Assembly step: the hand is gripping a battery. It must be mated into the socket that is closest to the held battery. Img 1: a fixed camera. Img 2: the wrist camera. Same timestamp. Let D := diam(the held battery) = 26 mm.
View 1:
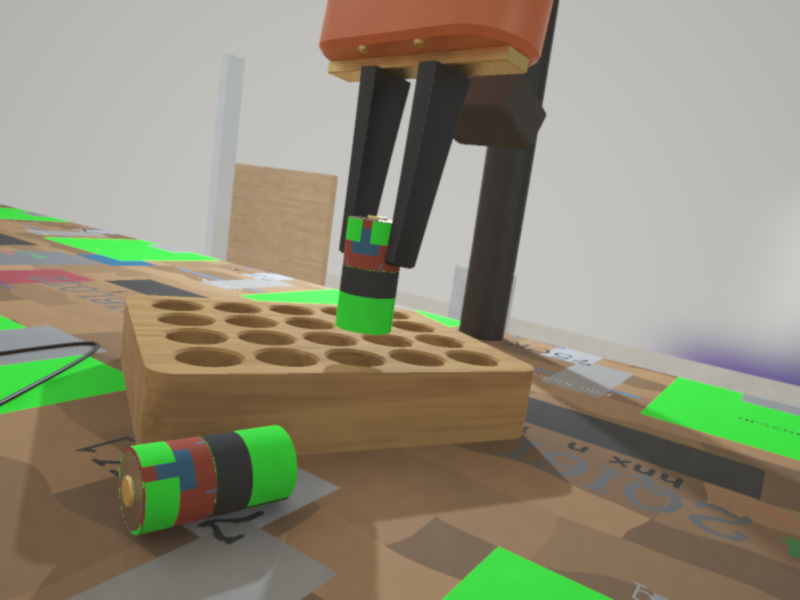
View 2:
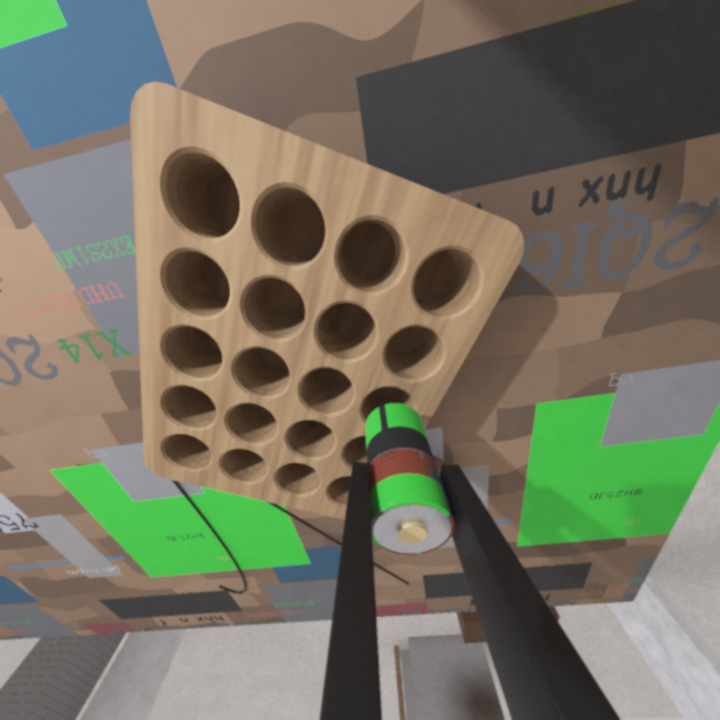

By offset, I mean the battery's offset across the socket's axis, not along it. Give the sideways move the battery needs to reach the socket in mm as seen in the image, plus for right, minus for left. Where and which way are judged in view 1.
-1.6 mm
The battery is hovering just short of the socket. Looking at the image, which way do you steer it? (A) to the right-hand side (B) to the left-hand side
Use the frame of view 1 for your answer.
B
